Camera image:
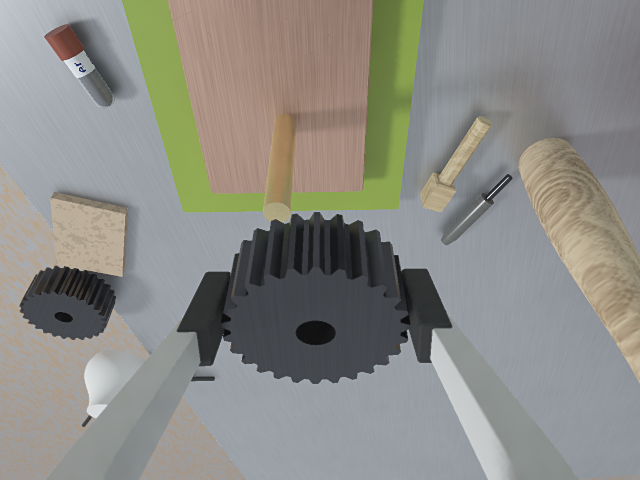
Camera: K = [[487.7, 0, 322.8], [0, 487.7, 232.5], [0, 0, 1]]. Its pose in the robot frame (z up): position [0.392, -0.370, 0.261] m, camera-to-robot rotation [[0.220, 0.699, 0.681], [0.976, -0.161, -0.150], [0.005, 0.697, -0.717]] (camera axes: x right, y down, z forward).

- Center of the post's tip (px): (276, 212)
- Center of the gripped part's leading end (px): (316, 277)
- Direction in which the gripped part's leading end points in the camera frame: [0.00, -0.66, 0.75]
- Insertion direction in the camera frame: [0.00, -0.70, 0.72]
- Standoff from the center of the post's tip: 33.2 mm
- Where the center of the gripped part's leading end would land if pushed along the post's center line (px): (317, 208)
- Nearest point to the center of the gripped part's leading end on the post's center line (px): (270, 282)
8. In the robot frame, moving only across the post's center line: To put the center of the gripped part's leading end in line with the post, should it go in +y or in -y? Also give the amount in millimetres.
15.0 mm -y
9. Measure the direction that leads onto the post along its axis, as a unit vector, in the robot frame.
[0.00, 0.00, -1.00]
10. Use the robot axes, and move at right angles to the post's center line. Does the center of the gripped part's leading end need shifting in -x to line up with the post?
Yes
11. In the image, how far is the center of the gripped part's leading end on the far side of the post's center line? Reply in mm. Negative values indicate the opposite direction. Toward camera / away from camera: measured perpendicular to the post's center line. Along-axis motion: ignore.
-3.3
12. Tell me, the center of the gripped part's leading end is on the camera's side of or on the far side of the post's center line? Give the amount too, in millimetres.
3.3 mm to the camera's side
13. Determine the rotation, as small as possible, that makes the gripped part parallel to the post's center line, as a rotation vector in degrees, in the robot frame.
[0, 3, 0]
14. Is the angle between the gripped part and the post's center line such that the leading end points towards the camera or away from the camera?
Away
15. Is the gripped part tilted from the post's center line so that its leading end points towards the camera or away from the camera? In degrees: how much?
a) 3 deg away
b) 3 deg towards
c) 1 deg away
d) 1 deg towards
a
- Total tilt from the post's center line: 3 deg
